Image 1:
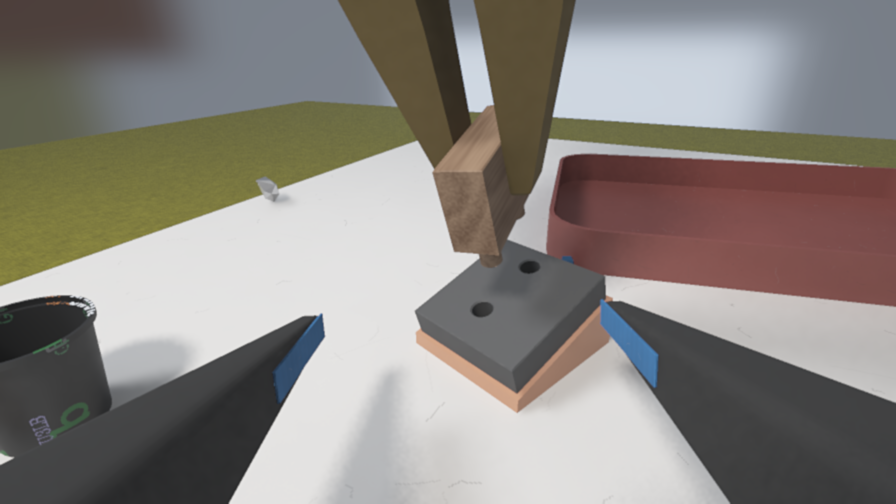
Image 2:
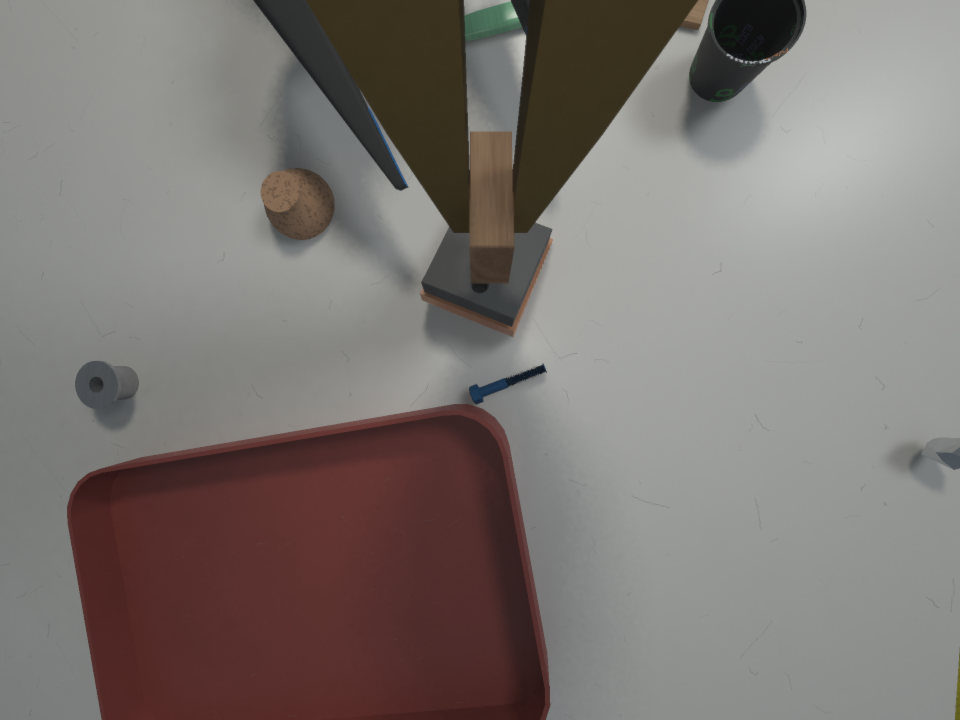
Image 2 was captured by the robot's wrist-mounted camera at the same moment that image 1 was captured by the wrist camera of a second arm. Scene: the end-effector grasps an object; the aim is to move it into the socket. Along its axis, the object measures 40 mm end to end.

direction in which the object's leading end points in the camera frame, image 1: [0.22, 0.79, 0.58]
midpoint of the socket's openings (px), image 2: x=490, y=261
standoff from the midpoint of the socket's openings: 2.10 cm
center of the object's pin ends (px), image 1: x=504, y=237
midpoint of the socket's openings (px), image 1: x=506, y=286
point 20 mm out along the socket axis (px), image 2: x=491, y=239

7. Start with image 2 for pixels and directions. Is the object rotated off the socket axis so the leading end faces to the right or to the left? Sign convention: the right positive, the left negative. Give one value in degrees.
0
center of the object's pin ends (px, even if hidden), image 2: x=488, y=245

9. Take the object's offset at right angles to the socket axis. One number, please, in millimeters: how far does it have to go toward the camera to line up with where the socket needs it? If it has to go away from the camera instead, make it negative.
-3.3 mm
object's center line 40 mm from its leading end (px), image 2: x=491, y=186
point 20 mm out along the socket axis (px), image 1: x=498, y=244

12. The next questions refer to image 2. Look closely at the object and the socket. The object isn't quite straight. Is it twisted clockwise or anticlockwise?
anticlockwise

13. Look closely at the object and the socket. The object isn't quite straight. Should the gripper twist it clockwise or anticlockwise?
clockwise
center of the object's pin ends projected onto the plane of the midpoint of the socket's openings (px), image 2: x=488, y=267
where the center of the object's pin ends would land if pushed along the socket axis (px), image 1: x=512, y=281
